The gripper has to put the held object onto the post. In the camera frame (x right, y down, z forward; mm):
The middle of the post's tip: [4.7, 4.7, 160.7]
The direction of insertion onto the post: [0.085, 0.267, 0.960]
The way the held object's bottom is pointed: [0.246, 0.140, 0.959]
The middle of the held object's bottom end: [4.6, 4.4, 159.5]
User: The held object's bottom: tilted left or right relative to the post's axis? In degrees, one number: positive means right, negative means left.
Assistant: +9.4
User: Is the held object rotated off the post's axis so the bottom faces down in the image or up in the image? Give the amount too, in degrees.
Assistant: 7.0 deg up
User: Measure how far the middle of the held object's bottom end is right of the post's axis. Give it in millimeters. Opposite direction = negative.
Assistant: 0.0
